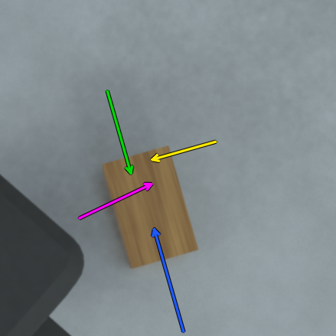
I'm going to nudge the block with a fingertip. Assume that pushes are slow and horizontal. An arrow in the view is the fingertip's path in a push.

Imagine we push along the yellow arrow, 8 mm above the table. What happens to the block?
It slides, and turns counterclockwise by about 20° (seen from above).
